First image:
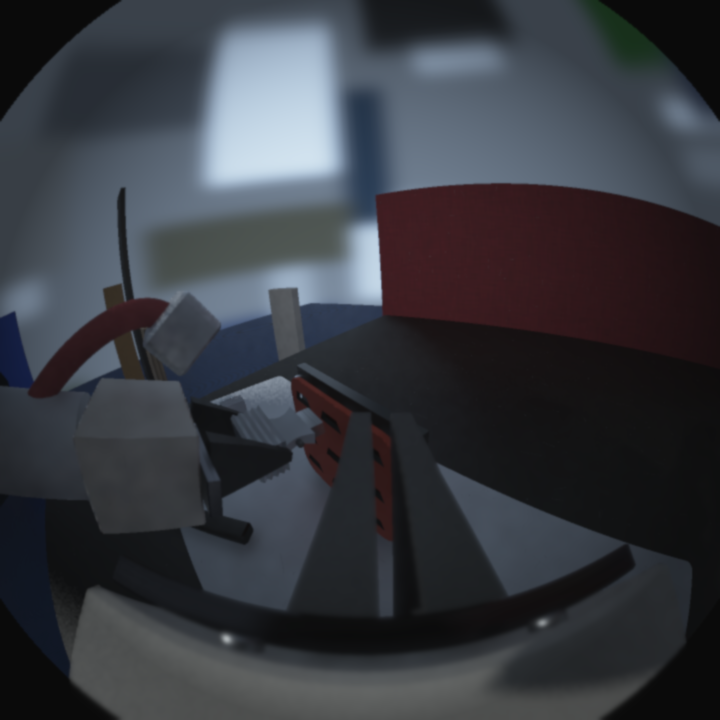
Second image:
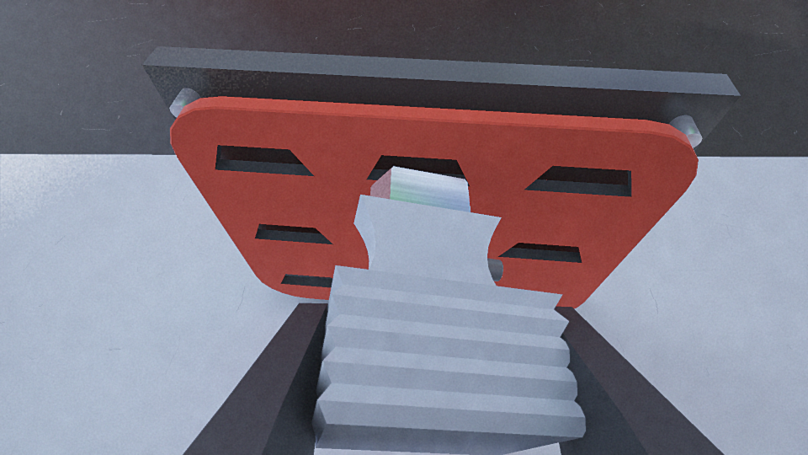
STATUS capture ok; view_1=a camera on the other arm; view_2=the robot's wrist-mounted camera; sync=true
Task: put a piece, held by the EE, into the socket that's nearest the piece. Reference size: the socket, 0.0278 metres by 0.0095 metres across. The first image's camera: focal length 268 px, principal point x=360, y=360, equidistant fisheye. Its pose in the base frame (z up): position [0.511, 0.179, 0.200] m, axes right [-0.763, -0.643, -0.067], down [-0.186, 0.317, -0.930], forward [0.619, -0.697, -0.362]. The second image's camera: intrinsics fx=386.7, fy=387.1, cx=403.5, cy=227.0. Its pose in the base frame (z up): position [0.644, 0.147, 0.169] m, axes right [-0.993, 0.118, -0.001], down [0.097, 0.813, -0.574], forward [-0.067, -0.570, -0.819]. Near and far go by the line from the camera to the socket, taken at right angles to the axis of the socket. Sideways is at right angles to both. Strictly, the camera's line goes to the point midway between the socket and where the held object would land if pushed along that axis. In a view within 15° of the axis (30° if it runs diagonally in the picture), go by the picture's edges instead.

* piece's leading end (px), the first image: x=315, y=418
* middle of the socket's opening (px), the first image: x=329, y=421
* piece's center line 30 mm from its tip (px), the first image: x=275, y=436
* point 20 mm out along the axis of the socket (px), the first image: x=304, y=432
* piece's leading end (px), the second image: x=425, y=182
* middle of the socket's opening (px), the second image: x=418, y=170
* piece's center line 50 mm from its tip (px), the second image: x=431, y=435
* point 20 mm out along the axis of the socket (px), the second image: x=412, y=235
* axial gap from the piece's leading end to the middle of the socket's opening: 11.4 mm
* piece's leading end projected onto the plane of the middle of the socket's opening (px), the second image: x=428, y=146
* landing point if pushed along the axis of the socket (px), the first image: x=329, y=412

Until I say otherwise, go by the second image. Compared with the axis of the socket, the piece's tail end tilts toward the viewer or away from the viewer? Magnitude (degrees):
toward, 1 degree

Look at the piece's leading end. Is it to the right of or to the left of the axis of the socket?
right

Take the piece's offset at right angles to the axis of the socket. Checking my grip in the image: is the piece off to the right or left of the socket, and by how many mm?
Right, 2.0 mm

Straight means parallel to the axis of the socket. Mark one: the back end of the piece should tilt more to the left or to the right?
left

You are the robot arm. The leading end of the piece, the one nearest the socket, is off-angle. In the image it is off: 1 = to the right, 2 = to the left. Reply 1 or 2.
2

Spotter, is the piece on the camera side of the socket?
Yes

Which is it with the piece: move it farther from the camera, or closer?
Move it farther from the camera, 8.4 mm.

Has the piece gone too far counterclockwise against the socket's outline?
No

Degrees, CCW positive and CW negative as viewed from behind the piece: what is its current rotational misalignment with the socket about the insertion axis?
-13°

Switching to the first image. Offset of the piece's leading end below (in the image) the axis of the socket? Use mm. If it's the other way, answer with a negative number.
-5.5

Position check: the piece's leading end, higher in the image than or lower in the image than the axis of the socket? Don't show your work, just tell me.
higher
